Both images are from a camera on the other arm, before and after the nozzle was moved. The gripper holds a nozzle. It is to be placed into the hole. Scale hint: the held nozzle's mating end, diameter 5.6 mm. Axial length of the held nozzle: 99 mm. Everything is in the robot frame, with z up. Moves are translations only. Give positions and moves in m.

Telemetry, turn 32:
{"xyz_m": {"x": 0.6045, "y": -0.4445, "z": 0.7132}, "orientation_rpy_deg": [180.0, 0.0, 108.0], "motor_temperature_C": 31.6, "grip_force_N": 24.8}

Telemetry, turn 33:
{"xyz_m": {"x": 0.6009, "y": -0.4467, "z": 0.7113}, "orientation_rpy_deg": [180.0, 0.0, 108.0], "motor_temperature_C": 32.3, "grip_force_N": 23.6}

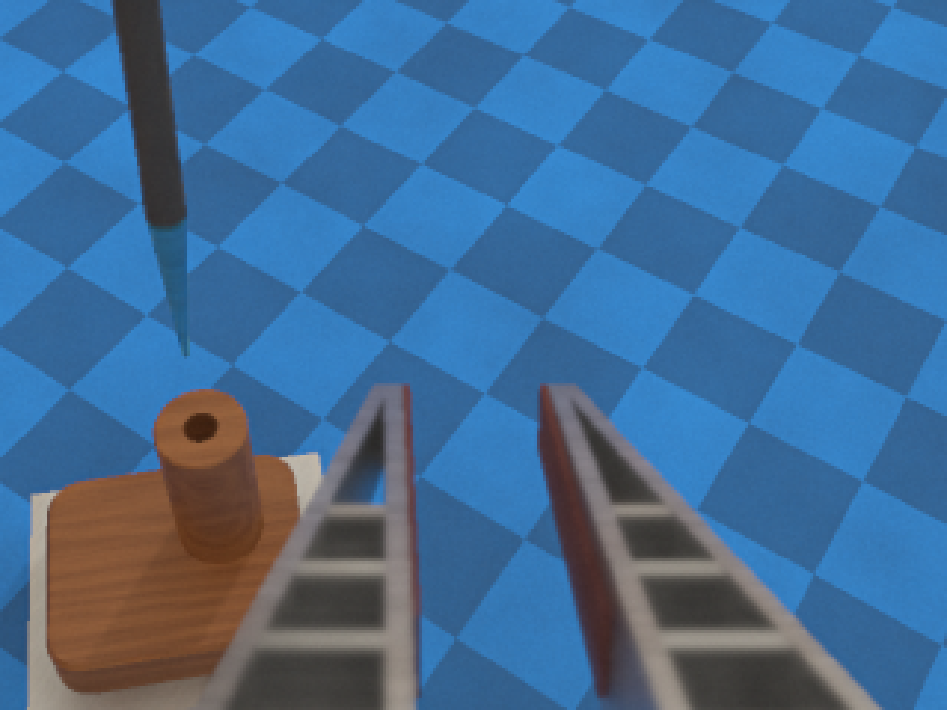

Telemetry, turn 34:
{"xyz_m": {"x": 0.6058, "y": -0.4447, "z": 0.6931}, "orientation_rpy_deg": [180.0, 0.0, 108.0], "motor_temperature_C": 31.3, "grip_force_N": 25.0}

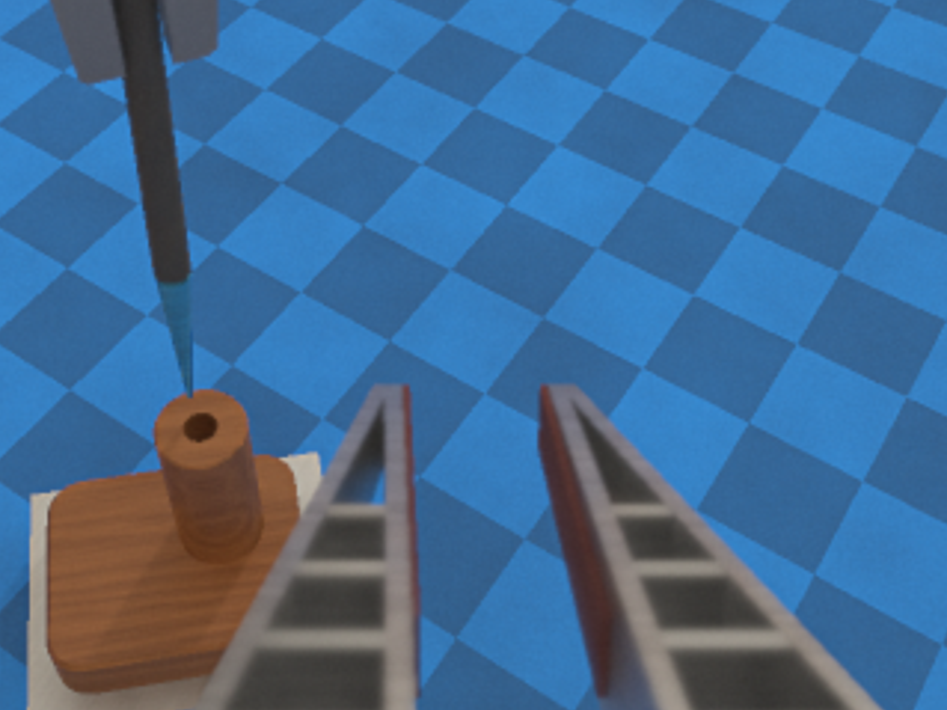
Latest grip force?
25.0 N

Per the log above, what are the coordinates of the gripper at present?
{"x": 0.6058, "y": -0.4447, "z": 0.6931}

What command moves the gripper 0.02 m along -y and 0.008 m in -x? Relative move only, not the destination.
{"x": -0.0080, "y": -0.0200, "z": 0.0000}
